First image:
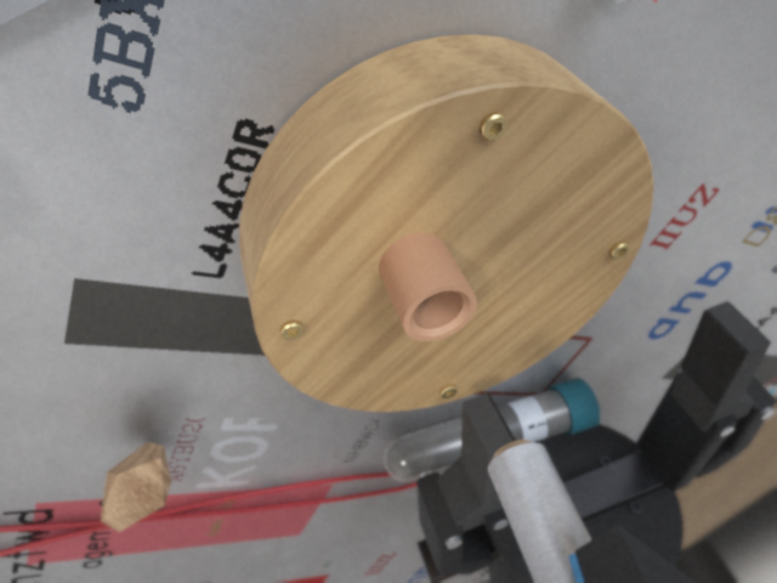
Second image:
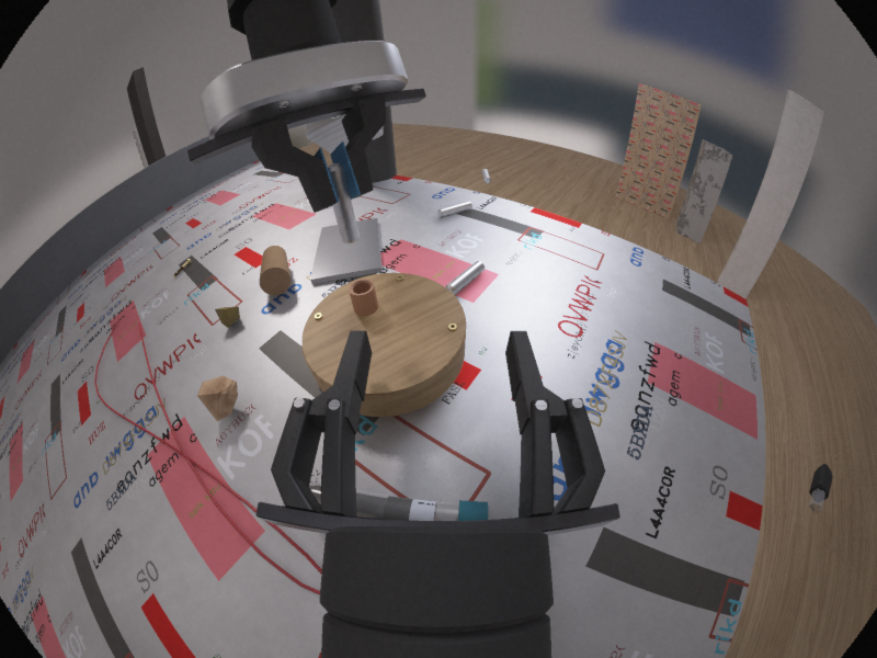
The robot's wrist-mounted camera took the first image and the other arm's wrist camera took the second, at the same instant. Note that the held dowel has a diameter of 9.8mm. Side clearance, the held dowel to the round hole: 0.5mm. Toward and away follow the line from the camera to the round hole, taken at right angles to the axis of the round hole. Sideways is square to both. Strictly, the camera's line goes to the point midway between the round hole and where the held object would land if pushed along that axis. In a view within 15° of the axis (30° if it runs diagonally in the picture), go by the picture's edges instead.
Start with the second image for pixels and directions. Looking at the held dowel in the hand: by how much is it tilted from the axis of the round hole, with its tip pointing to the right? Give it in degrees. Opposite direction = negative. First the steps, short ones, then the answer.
Tip at [351, 240]
30 mm back along its center line: [338, 189]
If it were straight, that would be at [341, 188]
The difference has a component of 2.8 px to the left
At about 2.06 px/mm, that's 2.8 / 2.06 = 1.4 mm
Its rear end leans asin(1.4 / 30) = 3° that way, so its tip points to the right
Final answer: 3
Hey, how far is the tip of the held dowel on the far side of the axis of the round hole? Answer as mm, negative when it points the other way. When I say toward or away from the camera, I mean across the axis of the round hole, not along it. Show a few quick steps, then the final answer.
The second image: tip at [351, 240], round hole at [361, 286]
The first image: tip at [512, 451], round hole at [440, 314]
Let g be the gap along the axis, d the offset away from the second image's camera, and s the offset to the right in the second image
s ≈ 0.1 mm
In the second image it looks 25.4 mm out along the axis: 0.8 g + 0.6 d = 25.4
In the first image it looks 25.0 mm out along the axis: 0.79 g - 0.61 d - 0.06 s = 25.0
Solving: g = 31.7 mm, d = 0.1 mm
Final answer: 0.1
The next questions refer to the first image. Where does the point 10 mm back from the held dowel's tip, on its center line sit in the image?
[539, 509]
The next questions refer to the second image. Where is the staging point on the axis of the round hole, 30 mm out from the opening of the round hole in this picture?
[351, 243]
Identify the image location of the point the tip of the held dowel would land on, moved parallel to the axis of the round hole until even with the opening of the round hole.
[361, 286]
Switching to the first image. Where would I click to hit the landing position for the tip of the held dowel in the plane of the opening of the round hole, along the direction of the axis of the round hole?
[441, 313]
